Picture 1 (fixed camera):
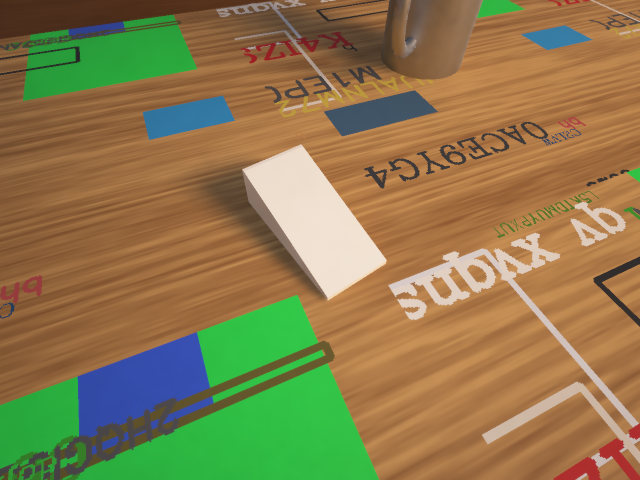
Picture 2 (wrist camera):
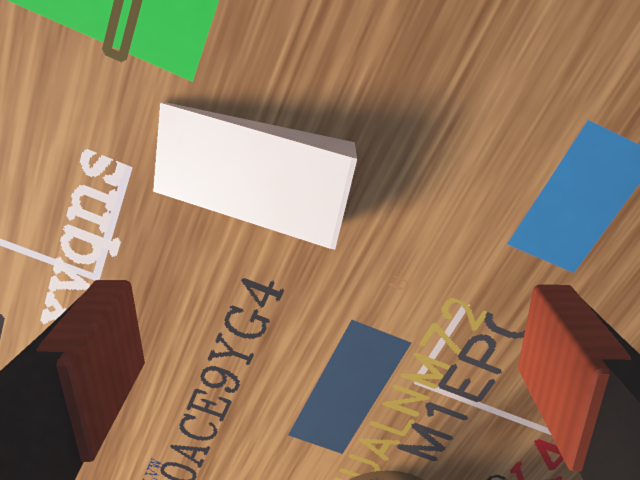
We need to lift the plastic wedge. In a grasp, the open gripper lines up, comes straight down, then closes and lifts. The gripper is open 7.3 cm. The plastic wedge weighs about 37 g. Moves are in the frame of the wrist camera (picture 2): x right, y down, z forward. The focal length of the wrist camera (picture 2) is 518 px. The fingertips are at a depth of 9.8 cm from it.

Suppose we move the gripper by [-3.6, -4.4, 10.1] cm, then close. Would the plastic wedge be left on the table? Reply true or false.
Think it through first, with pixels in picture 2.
Open fingertips: [138, 167] and [327, 168]
Their height above the table: 1.4 cm
Way in: a finger hits the plastic wedge at [343, 199].
Answer: true

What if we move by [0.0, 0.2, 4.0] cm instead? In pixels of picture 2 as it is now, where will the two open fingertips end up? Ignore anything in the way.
[191, 306] and [464, 309]

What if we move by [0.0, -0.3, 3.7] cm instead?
[188, 289] and [467, 292]

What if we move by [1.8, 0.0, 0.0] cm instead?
[232, 323] and [619, 328]

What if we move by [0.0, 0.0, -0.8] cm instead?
[123, 331] and [542, 336]
